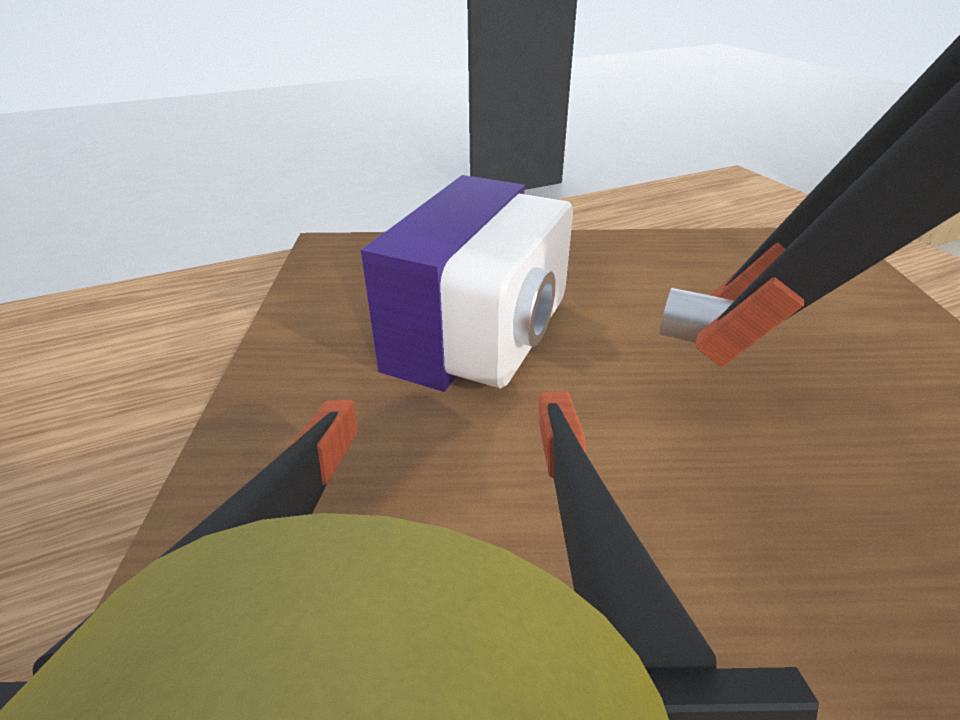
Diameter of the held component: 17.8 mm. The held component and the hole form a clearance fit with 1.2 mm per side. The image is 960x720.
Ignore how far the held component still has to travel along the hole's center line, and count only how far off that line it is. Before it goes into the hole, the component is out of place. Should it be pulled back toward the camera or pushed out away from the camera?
Pulled back
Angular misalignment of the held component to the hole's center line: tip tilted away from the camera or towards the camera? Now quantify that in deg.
0 degrees
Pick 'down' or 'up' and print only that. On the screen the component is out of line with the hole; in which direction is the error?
up
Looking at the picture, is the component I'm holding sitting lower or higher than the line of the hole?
higher
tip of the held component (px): (665, 311)
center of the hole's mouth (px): (543, 309)
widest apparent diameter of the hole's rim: 54 px
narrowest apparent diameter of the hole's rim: 13 px
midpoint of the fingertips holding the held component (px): (714, 329)
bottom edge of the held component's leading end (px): (659, 334)
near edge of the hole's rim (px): (536, 308)
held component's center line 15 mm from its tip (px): (707, 320)
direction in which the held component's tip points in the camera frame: [-0.91, -0.25, 0.33]
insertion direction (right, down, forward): [-0.91, -0.25, 0.33]
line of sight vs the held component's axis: 87 degrees
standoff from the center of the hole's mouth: 42.3 mm
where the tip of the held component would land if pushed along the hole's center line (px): (556, 287)
